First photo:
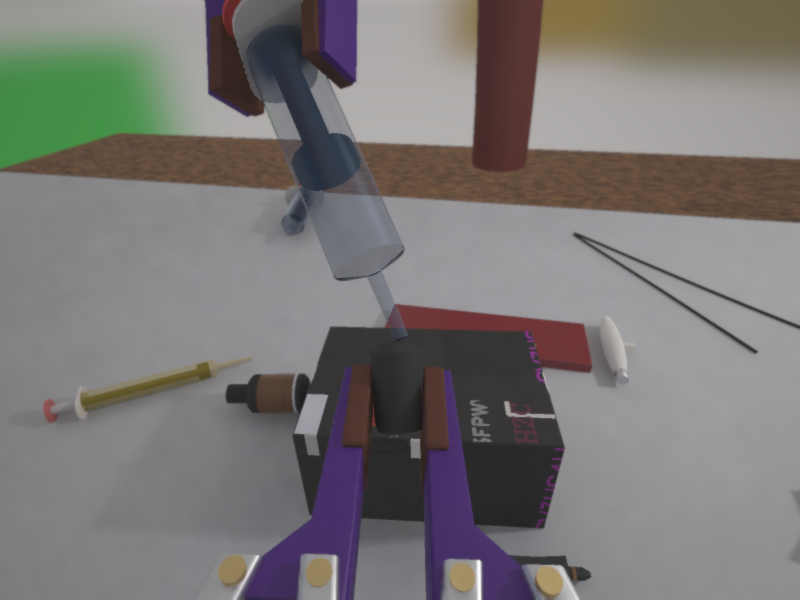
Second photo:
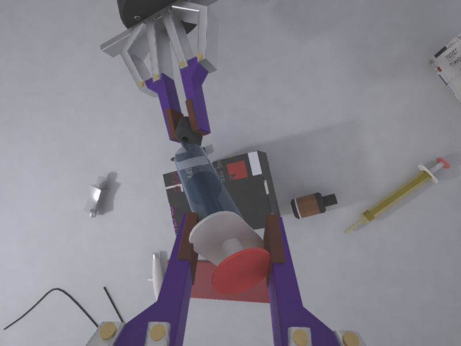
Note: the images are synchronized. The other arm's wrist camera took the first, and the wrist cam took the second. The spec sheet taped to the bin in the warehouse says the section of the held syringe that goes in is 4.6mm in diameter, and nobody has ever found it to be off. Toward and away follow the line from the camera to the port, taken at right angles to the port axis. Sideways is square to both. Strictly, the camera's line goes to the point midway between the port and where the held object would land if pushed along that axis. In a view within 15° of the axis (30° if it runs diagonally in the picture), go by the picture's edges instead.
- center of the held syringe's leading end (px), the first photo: (401, 338)
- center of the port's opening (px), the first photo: (393, 342)
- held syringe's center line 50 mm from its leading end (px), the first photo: (335, 183)
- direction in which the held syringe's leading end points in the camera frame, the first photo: [0.39, 0.90, -0.21]
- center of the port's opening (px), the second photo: (185, 139)
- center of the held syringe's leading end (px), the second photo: (182, 142)
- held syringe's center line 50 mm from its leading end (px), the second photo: (200, 180)
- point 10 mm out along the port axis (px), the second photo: (182, 146)
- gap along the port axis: 0.8 mm
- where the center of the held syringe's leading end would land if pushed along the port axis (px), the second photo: (183, 142)
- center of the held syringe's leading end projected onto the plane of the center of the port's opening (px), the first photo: (402, 341)
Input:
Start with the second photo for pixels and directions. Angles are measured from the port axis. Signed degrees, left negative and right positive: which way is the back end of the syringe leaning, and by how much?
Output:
+19.7°
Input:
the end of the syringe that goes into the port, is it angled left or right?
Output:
left
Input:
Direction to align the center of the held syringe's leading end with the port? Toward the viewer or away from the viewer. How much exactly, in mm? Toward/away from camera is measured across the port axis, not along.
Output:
toward, 2.6 mm
